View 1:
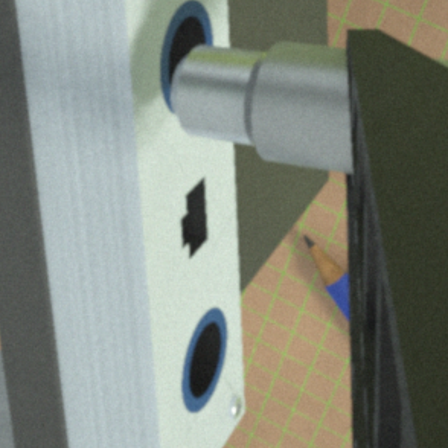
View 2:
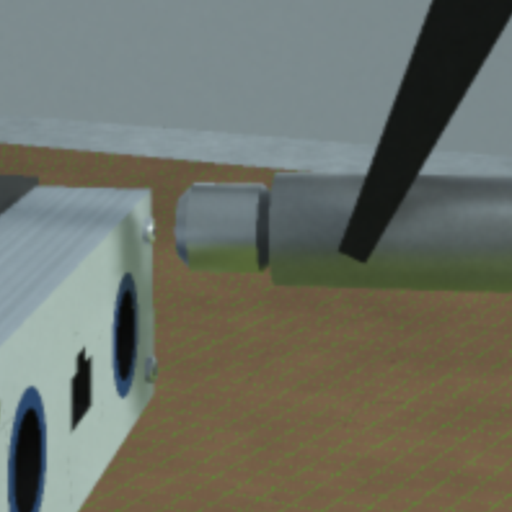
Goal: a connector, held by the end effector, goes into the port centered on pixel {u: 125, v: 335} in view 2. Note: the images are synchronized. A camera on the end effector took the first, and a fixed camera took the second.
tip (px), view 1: (186, 88)
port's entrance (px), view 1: (187, 58)
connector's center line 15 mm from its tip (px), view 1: (282, 101)
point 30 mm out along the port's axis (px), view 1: (366, 80)
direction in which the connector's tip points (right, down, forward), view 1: [-0.92, -0.11, 0.38]
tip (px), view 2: (180, 226)
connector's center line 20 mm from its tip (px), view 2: (317, 230)
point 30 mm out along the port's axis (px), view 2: (329, 344)
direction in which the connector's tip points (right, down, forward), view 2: [-0.96, -0.01, 0.28]
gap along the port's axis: 8.1 mm
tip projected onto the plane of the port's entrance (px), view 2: (126, 225)
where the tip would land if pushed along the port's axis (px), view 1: (136, 81)
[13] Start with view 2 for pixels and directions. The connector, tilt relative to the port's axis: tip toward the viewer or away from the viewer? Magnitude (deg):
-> 0°
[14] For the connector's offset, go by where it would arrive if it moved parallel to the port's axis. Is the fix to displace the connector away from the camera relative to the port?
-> Yes
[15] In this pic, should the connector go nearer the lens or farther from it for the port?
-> Farther
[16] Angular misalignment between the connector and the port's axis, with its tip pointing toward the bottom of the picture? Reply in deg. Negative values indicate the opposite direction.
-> +1
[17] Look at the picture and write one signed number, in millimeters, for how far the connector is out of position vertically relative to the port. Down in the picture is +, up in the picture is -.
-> -16.4 mm
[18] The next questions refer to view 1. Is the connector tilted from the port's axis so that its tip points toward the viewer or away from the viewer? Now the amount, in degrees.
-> 1° away
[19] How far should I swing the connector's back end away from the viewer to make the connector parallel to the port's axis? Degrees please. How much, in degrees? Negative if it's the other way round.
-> +1
